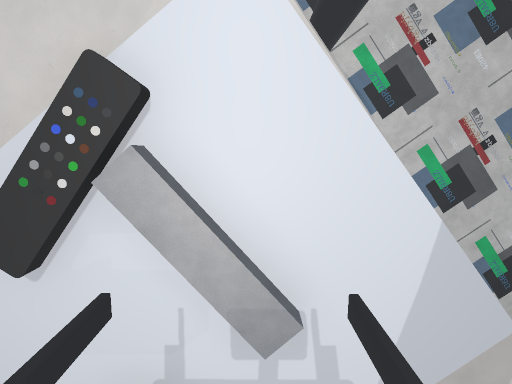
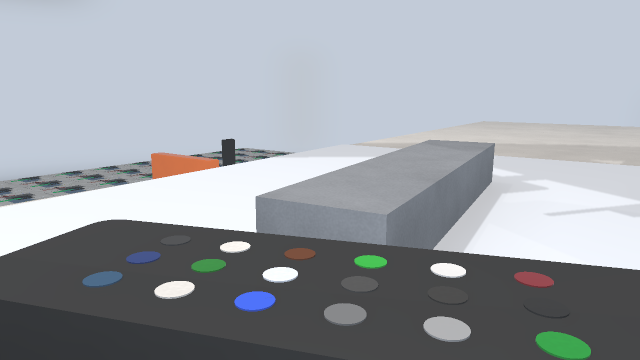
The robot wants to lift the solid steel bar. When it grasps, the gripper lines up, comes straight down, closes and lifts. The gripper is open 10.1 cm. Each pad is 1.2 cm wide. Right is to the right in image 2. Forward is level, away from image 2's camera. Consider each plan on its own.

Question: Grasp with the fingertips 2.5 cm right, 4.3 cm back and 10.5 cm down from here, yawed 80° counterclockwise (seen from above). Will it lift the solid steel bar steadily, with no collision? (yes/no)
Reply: no

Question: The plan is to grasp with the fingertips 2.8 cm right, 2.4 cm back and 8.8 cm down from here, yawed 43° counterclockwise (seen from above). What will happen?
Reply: The fingers miss it, and close on air.
